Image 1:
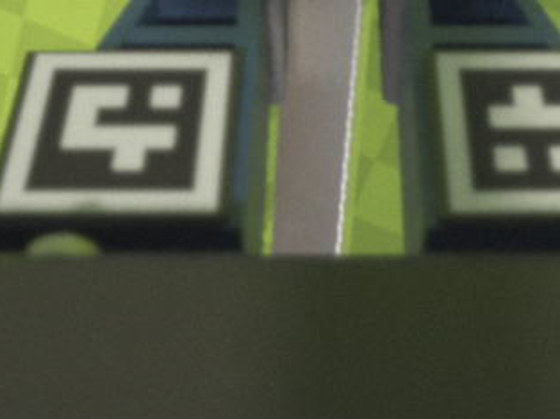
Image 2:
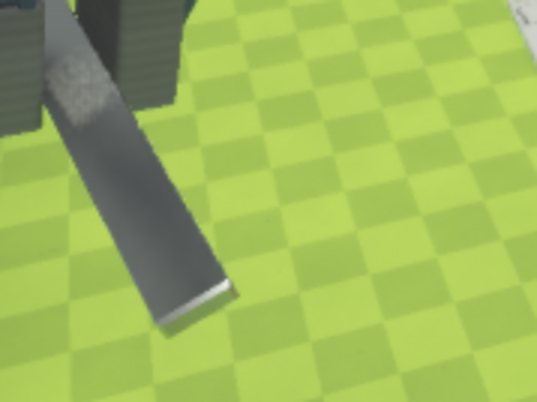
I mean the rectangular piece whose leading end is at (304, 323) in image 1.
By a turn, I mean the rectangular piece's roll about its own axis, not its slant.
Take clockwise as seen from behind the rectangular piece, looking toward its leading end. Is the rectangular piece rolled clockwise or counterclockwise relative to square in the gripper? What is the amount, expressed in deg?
24° clockwise
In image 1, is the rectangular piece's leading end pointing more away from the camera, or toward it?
Away
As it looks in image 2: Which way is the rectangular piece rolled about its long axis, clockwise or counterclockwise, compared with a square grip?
Counterclockwise
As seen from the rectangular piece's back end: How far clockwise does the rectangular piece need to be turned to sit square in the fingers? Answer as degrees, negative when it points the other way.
-24
